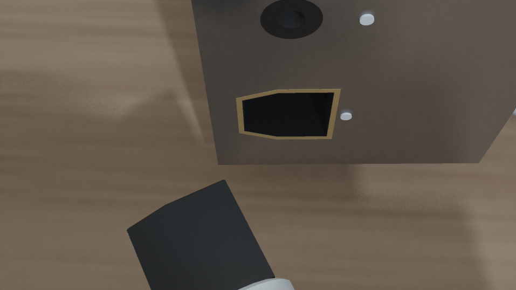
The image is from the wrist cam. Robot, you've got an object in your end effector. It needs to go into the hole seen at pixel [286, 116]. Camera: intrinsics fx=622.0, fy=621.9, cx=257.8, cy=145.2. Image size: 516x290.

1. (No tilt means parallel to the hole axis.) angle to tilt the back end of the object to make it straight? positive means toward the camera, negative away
-3°
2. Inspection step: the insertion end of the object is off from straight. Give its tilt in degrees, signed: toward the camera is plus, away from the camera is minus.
-3°
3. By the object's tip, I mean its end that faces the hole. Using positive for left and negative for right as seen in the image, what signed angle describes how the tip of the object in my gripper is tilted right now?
26°
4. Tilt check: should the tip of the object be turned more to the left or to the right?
right
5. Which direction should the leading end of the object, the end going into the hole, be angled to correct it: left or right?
right
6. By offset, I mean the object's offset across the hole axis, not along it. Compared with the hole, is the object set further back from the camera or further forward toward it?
Further forward
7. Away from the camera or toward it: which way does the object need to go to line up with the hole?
away
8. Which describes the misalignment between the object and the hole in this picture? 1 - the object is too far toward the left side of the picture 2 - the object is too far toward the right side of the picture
1
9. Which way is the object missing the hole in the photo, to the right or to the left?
It's missing it to the left.
